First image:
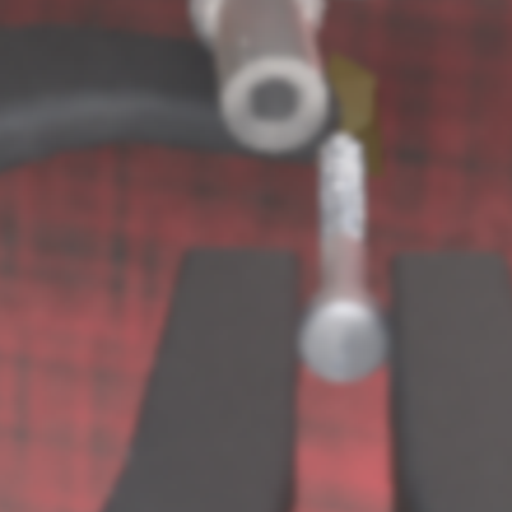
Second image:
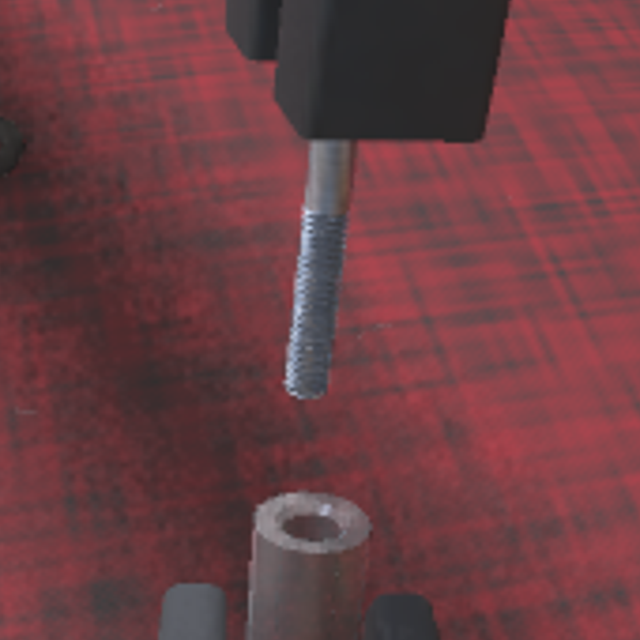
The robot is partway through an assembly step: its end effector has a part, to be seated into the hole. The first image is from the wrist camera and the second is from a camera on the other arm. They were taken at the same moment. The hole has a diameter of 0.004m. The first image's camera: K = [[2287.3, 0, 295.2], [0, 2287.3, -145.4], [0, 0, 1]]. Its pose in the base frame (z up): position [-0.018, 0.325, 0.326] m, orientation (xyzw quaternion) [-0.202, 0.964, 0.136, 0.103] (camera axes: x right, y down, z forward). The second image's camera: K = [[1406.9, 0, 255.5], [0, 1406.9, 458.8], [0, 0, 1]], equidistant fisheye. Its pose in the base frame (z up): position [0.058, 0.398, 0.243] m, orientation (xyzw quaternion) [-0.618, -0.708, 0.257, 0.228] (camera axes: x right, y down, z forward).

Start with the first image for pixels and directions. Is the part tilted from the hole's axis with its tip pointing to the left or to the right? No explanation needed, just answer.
Right
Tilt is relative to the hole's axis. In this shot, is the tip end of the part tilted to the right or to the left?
It's tilted to the right.
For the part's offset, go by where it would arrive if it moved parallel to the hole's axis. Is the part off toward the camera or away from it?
away
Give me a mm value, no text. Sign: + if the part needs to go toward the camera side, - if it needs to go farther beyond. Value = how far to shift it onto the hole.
1
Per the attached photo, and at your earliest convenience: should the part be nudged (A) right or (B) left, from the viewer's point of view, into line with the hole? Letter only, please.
B
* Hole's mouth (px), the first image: (275, 104)
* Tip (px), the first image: (341, 153)
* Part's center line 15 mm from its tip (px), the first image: (342, 262)
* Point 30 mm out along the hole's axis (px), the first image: (314, 321)
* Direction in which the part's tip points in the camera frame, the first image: [0.01, -0.36, 0.93]
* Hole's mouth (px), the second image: (312, 521)
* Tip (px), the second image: (306, 388)
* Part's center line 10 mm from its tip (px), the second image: (321, 254)
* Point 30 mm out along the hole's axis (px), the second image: (348, 80)
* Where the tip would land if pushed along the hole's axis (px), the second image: (298, 490)
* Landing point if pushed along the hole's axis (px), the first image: (329, 103)
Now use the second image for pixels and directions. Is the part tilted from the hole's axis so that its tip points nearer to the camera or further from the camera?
Further
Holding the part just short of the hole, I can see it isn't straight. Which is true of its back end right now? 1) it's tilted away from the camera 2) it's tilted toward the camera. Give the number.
2
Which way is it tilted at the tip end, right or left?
left
